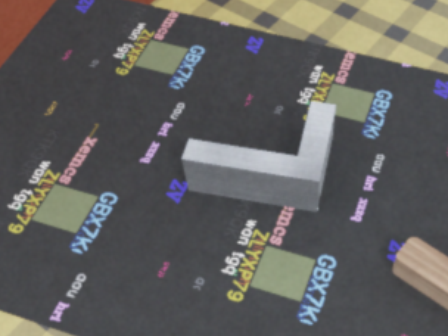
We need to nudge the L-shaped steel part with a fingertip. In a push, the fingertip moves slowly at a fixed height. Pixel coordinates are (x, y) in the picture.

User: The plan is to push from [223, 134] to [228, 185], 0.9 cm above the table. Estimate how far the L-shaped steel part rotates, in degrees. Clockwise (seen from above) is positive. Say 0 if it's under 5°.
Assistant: -24

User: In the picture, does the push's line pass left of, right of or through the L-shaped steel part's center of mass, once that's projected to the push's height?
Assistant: Left of it

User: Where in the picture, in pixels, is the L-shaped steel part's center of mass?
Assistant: [276, 165]
